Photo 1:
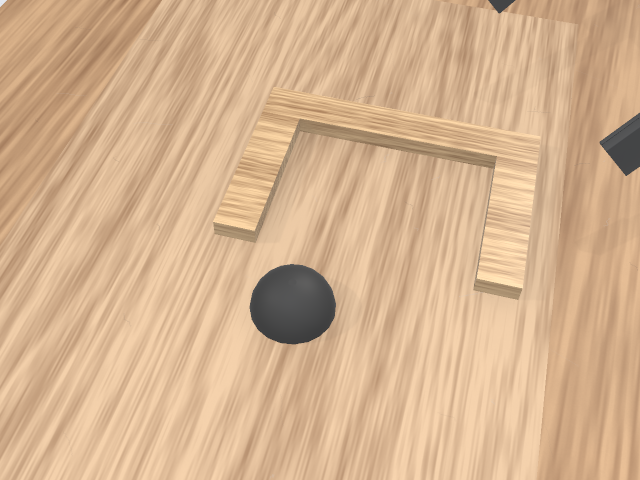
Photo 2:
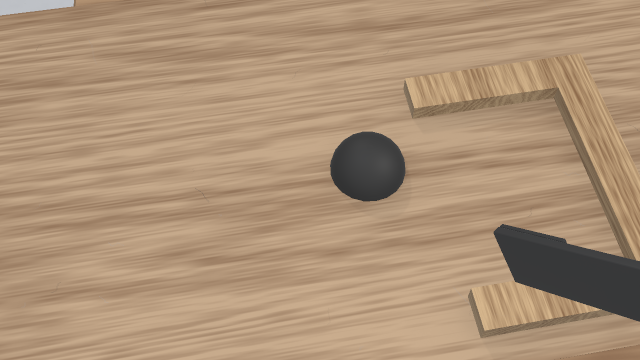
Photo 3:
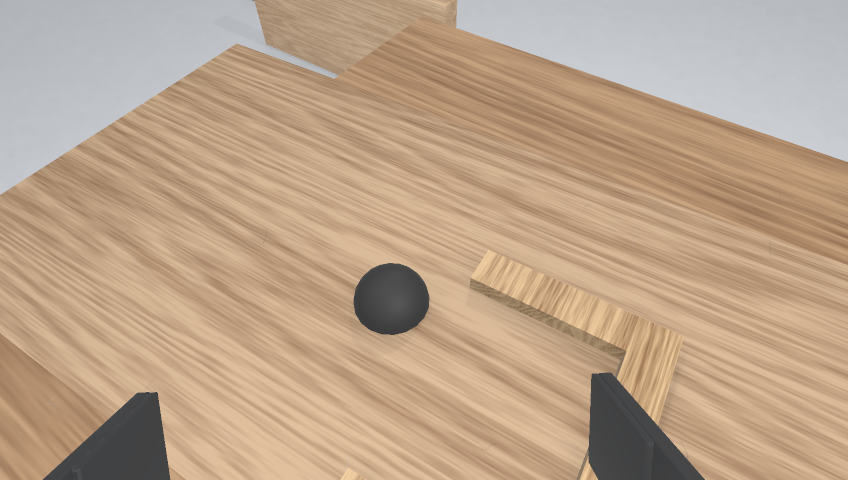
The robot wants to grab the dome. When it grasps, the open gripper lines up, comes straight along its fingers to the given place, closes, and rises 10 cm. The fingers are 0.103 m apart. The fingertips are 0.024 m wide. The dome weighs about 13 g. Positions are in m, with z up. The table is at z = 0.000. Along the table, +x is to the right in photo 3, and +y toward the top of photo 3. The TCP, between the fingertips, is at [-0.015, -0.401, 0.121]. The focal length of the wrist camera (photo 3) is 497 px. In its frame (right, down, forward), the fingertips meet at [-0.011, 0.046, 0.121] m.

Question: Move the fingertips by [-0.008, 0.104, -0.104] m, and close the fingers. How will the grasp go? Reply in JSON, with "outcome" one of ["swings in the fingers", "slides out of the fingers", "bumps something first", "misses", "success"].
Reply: {"outcome": "slides out of the fingers"}
